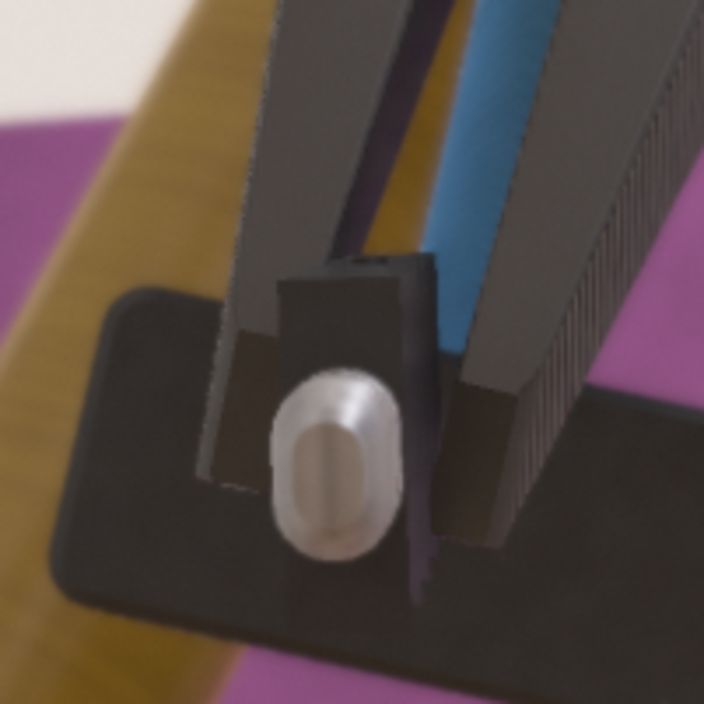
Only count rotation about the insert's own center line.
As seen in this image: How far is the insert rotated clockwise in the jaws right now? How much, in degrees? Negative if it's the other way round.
-15

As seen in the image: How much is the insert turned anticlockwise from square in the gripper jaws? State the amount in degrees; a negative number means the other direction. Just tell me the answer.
15
